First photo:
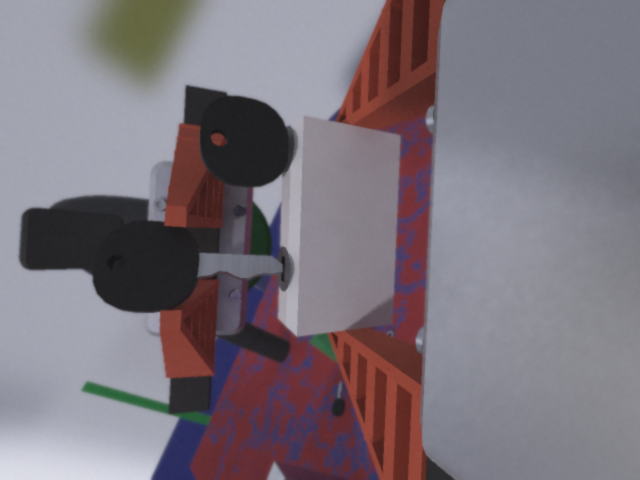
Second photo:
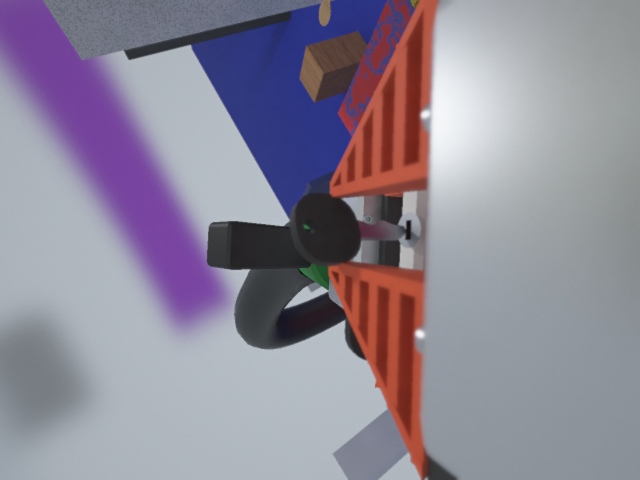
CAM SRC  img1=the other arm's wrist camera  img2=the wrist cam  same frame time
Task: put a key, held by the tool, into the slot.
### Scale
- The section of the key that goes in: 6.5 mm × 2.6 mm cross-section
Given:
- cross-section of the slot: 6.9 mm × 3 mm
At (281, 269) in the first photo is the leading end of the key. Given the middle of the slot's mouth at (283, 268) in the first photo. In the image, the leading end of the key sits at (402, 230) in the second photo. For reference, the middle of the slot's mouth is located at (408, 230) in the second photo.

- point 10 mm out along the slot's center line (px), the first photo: (246, 269)
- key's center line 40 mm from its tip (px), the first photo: (110, 264)
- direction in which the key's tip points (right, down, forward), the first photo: [0.96, 0.06, 0.27]
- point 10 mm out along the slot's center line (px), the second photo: (384, 228)
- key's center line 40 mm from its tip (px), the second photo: (301, 228)
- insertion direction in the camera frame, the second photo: [0.93, 0.04, 0.37]
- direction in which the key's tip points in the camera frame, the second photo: [0.85, 0.00, 0.52]
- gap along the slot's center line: 1.0 mm
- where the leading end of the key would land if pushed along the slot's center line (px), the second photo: (404, 230)
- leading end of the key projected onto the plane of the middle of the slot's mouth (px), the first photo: (285, 269)

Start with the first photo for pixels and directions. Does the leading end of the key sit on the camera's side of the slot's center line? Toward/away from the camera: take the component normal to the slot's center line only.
yes

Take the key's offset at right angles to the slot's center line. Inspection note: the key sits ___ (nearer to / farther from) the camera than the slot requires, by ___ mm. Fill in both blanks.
Nearer to, 2.0 mm

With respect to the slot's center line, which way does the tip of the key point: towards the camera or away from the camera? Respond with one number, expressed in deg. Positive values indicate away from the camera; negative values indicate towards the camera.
-9.1

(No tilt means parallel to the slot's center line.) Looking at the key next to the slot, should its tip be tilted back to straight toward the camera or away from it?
Its tip should be tilted back away from the camera.

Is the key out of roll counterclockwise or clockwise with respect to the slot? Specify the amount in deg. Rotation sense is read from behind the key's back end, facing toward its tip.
counterclockwise, 22.5 deg

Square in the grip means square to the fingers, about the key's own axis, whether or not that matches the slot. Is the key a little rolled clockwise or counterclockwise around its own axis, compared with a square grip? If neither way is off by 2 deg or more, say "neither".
counterclockwise

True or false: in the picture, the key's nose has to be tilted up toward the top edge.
True

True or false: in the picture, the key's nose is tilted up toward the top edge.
False
